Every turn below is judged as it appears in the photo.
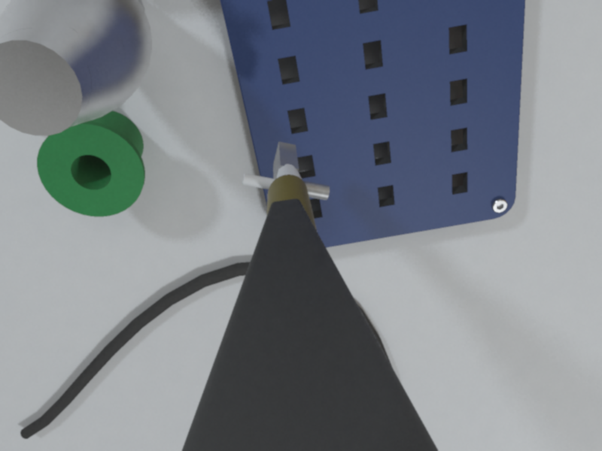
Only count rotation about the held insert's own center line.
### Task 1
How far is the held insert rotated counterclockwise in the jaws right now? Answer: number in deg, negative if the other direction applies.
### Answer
-21
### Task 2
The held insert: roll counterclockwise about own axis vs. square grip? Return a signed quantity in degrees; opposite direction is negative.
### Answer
-21
